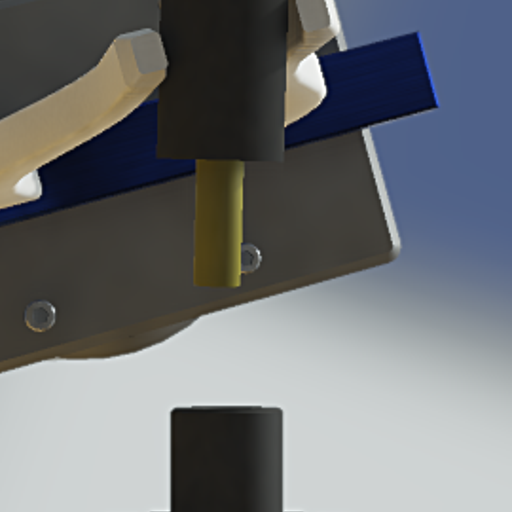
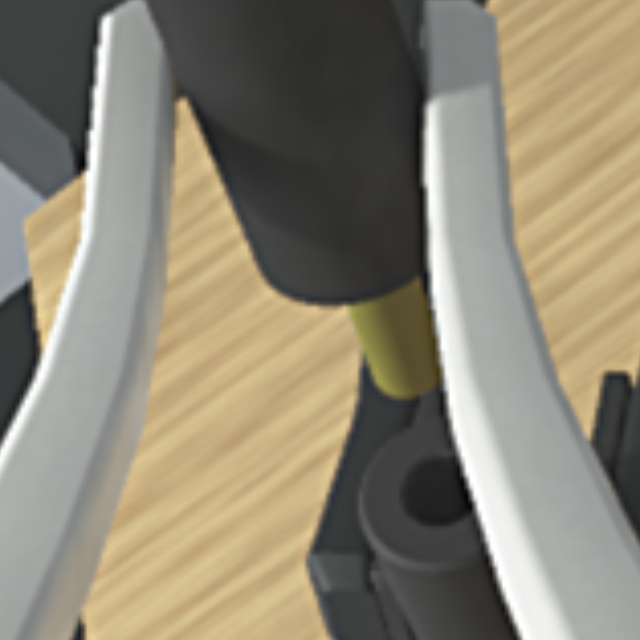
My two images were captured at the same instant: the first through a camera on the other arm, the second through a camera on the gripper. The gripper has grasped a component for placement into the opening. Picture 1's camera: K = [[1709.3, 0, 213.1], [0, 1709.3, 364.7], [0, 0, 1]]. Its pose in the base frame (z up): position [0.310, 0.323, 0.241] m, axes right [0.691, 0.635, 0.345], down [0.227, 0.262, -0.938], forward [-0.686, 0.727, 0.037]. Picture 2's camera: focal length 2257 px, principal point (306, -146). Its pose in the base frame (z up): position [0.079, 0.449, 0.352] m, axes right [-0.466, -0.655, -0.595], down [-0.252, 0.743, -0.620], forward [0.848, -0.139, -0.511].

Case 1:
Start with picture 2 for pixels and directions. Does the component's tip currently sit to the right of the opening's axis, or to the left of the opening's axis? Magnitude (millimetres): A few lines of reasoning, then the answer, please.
Tip at (412, 369), opening at (442, 488)
Gap along the axis ≈ 12.6 mm
Pushed straight in, it lands at (459, 479)
Its miss has a component of 19.0 px to the right
Scale that way ≈ 15.03 px/mm
Offset = 19.0 / 15.03 = 1.3 mm
So: right, 1.3 mm

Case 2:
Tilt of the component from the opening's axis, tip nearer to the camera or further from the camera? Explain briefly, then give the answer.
If it were straight, the component would be seen about 38° from end-on
It's seen about 45° from end-on
Its rear end leans 45 - 38 = 7° further from the camera, so its tip points nearer to the camera
So: nearer
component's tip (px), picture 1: (216, 285)
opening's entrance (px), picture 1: (226, 407)
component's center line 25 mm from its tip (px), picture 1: (223, 38)
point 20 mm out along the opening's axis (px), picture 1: (226, 213)
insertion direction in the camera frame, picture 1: [0.00, 1.00, 0.01]
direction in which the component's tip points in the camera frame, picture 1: [-0.03, 0.99, 0.12]
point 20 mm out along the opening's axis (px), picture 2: (363, 308)
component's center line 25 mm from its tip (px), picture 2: (299, 75)
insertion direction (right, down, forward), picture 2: [0.28, 0.73, 0.63]
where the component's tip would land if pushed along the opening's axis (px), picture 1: (216, 407)
